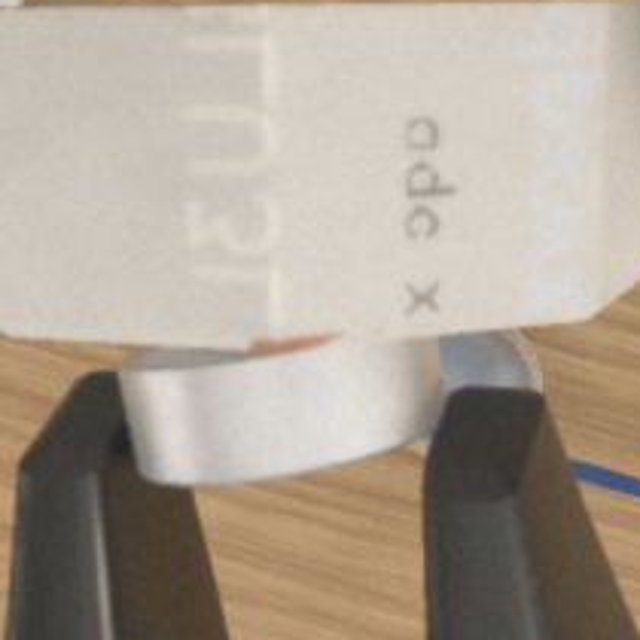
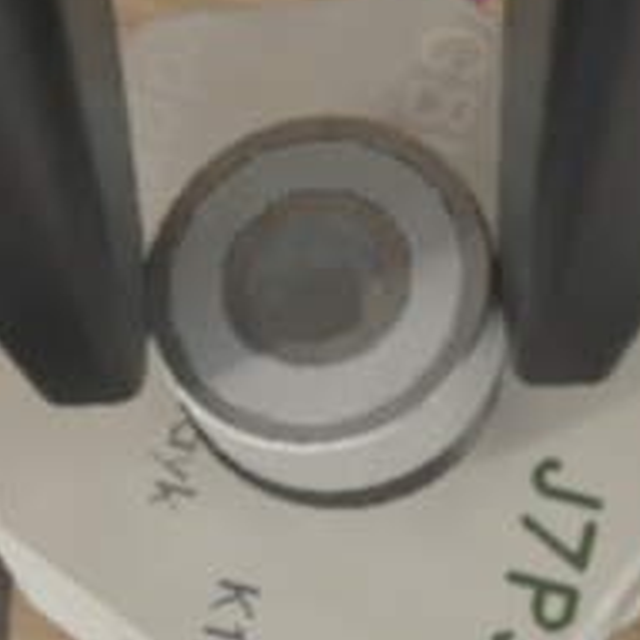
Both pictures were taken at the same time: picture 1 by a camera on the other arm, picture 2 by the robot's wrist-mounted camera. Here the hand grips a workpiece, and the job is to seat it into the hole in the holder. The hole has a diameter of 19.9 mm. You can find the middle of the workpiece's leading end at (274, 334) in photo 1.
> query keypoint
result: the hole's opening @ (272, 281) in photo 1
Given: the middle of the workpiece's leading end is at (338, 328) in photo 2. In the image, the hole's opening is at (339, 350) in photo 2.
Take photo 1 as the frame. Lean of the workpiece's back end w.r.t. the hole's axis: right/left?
right
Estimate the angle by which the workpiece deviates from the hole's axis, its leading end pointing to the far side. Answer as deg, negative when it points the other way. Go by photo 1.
+3.0
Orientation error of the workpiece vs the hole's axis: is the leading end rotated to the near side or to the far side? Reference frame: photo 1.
far side
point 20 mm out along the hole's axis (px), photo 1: (281, 594)
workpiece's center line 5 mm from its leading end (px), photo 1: (289, 413)
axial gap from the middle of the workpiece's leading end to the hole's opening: 3.2 mm
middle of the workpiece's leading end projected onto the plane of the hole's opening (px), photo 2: (339, 350)
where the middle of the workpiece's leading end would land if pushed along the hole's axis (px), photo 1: (272, 281)
